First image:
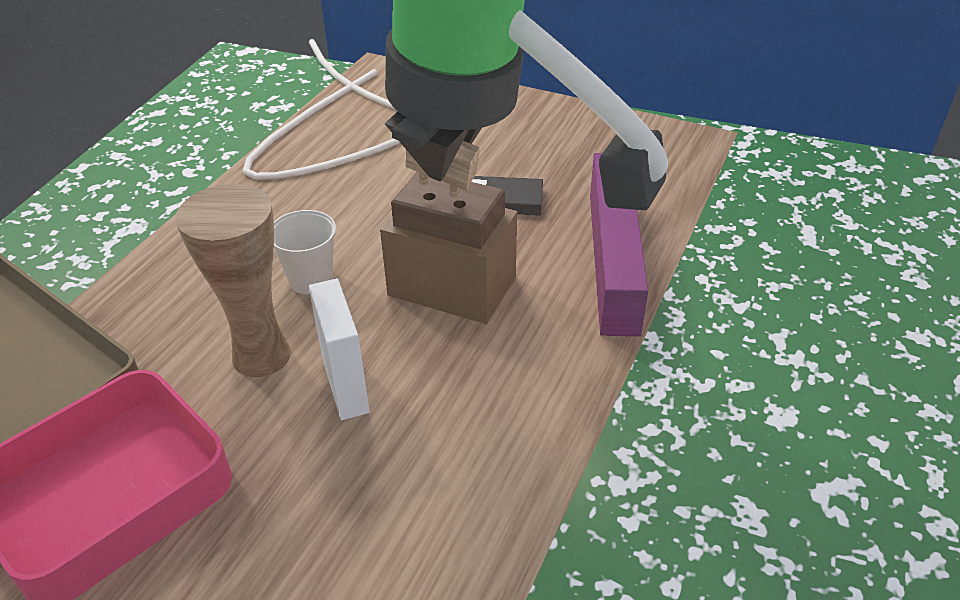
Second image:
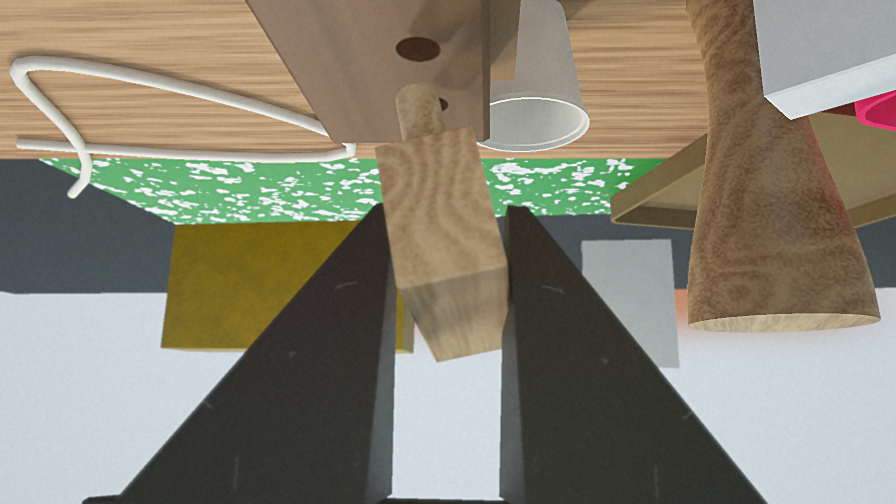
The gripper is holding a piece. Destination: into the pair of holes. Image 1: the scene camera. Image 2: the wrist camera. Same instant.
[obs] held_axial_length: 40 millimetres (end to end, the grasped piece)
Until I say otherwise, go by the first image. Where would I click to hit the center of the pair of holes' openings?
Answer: (444, 200)
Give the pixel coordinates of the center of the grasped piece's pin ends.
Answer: (439, 187)
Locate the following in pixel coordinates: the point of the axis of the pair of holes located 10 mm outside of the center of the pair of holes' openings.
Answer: (443, 186)
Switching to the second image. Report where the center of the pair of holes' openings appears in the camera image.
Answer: (424, 79)
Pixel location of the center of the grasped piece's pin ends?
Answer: (424, 130)
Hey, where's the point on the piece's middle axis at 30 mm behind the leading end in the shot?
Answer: (453, 269)
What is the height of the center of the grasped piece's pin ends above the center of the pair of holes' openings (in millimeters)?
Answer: 9 mm
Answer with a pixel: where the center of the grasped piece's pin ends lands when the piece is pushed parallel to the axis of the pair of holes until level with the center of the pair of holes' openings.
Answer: (426, 87)
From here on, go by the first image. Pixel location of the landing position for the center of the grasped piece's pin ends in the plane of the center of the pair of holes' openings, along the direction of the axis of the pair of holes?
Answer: (440, 199)
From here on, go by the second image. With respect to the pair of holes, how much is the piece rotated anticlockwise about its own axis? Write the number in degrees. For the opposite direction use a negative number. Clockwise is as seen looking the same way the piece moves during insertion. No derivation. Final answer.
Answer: 2
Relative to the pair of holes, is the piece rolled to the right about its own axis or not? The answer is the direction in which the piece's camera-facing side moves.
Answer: No
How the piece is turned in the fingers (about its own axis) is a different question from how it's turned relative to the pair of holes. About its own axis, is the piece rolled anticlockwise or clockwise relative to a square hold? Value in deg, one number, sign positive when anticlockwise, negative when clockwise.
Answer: 7
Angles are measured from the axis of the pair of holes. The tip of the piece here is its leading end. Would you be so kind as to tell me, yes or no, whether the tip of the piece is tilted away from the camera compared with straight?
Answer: Yes
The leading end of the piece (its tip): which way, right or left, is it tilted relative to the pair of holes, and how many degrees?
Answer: Left, 11°
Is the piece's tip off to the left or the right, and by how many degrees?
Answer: The left, 11°
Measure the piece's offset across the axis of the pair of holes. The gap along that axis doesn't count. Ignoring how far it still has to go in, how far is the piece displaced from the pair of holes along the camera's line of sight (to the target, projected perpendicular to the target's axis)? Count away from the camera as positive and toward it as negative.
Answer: +3 mm
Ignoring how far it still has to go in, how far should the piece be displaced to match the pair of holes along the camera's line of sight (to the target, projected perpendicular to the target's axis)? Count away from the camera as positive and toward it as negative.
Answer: -3 mm
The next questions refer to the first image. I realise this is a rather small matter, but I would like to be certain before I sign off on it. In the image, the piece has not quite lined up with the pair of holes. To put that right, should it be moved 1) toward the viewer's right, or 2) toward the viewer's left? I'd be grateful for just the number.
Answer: 1
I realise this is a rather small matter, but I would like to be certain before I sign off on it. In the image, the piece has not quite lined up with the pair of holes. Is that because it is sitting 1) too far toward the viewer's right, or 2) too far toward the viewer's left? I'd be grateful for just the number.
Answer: 2
